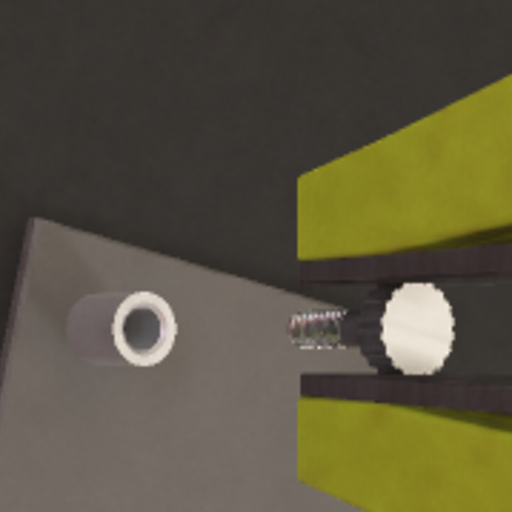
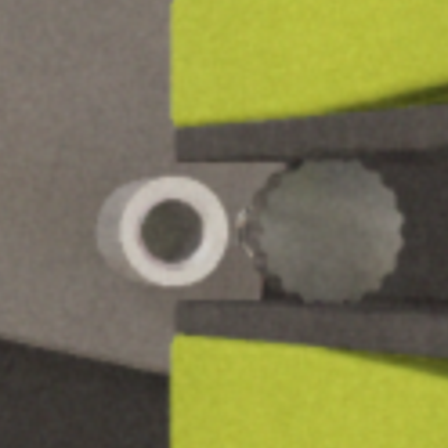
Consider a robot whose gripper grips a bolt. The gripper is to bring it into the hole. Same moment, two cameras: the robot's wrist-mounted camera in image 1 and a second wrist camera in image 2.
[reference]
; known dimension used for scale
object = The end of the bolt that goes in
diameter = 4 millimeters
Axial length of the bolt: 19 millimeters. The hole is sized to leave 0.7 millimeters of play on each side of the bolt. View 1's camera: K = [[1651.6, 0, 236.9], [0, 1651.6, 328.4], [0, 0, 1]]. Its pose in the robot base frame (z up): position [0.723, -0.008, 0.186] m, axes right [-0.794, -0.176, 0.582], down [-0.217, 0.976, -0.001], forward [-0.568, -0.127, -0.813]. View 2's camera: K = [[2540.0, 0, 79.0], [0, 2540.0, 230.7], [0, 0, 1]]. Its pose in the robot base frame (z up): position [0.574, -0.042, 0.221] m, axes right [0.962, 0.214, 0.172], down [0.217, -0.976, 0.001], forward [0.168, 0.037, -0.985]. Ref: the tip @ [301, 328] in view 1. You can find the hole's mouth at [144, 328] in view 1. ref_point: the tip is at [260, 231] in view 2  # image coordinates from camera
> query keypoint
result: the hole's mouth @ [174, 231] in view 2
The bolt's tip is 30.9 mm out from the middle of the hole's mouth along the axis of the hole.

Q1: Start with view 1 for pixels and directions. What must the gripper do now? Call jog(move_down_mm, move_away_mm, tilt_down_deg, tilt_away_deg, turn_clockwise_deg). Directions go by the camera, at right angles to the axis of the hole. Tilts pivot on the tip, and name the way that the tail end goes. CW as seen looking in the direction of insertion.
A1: jog(0.0, -0.3, 0, 0, 0)
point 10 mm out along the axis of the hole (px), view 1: [190, 328]
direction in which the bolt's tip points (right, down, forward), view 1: [-0.58, 0.00, 0.81]
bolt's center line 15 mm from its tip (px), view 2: [315, 231]
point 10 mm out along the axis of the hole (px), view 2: [200, 231]
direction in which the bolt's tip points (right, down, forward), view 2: [-0.17, 0.00, 0.99]
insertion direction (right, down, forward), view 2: [-0.17, 0.00, 0.99]
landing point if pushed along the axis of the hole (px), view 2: [170, 230]
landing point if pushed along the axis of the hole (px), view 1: [147, 329]
